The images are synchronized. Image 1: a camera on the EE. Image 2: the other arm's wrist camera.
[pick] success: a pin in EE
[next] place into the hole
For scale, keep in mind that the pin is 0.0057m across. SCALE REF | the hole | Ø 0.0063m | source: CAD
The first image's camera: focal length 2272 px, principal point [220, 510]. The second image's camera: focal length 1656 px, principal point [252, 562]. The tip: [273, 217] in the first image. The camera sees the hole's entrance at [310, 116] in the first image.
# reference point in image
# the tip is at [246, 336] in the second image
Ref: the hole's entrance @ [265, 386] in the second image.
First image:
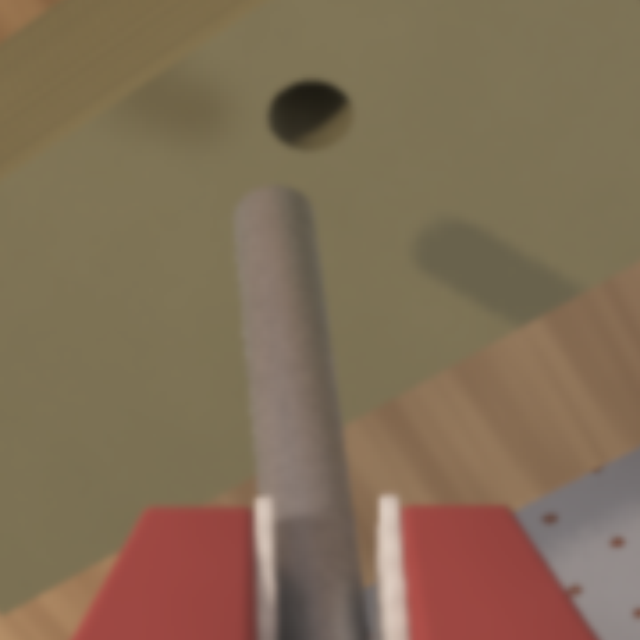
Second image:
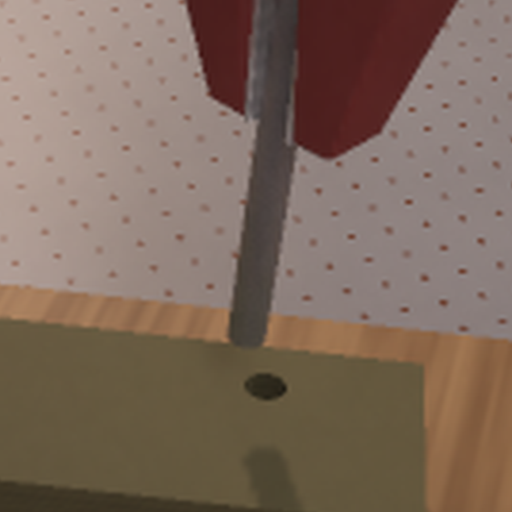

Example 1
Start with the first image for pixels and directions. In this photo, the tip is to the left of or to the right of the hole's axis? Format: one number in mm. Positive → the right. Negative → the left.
-3

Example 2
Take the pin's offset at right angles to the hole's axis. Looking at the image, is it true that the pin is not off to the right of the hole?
Yes

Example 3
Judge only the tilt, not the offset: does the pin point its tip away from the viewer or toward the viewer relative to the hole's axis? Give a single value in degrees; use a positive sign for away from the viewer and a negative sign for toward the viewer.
0

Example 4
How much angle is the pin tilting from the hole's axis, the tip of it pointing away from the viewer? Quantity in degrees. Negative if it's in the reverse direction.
0

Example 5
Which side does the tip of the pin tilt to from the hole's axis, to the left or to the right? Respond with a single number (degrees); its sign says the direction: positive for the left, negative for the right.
3

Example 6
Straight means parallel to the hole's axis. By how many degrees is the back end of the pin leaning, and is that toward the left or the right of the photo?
3°, toward the right.

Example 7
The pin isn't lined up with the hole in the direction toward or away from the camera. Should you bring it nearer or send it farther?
Nearer

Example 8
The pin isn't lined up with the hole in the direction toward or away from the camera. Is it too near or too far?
Too far
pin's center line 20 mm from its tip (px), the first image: [295, 411]
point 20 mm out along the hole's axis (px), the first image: [318, 295]
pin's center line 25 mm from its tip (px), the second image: [268, 191]
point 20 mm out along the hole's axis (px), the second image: [277, 275]
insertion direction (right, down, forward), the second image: [-0.08, 0.71, 0.70]
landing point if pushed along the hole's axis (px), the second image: [241, 384]
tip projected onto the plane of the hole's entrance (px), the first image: [271, 141]
